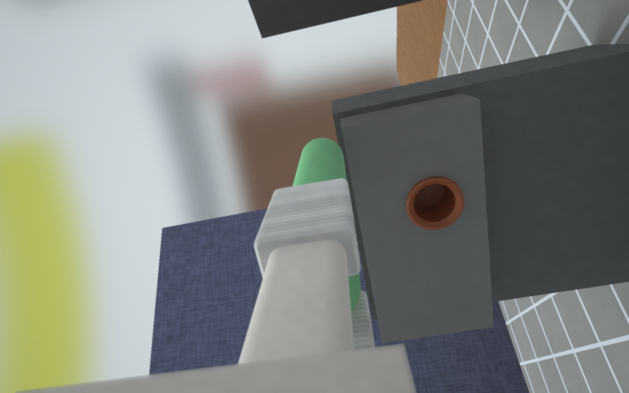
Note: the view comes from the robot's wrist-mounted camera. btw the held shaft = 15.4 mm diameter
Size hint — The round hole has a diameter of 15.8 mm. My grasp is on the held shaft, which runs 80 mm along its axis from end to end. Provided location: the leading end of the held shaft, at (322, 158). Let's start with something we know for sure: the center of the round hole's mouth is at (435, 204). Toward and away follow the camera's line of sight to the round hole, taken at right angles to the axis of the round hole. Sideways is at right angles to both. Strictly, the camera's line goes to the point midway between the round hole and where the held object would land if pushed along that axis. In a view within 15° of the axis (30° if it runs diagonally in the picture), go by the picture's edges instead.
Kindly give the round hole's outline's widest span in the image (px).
43 px
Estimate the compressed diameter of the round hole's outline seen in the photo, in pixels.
37 px
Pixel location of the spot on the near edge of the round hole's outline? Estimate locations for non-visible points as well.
(429, 186)
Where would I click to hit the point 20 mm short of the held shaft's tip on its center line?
(321, 175)
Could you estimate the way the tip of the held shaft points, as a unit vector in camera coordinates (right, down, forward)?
[0.04, -0.36, 0.93]
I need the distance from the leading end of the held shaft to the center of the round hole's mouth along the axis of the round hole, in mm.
2.3 mm
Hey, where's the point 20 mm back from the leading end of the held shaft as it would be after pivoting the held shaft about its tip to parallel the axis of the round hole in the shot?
(321, 175)
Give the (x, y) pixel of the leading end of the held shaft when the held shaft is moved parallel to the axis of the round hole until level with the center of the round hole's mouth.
(322, 157)
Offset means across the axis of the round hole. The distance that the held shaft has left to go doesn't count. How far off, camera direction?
33.6 mm too close to the camera.
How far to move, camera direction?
33.6 mm away from the camera.
